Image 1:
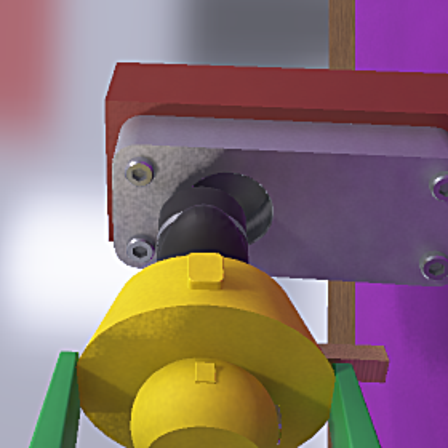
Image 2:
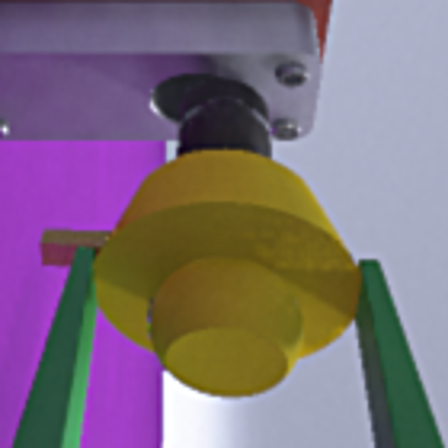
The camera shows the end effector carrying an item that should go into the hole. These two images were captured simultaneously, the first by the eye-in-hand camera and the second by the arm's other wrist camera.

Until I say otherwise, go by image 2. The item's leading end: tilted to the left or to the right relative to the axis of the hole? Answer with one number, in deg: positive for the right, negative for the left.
2

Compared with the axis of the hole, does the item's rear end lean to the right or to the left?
Left

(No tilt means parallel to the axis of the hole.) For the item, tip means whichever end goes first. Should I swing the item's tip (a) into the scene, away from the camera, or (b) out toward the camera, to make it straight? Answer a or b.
b

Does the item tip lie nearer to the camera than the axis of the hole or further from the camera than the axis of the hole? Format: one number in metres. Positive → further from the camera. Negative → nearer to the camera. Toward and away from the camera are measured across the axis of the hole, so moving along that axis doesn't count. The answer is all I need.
-0.0001
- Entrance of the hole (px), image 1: [228, 211]
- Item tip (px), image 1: [201, 217]
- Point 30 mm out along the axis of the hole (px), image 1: [230, 329]
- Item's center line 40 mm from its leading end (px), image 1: [204, 428]
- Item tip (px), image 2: [223, 109]
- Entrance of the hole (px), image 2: [196, 100]
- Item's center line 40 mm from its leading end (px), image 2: [225, 329]
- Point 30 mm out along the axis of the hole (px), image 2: [198, 268]
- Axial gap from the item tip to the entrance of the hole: 0.0021 m
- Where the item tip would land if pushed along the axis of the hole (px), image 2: [223, 100]
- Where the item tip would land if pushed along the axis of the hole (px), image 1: [202, 210]

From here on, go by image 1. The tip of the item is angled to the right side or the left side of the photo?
It is angled to the left side.

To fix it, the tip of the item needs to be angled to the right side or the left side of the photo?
It needs to be angled to the right side.
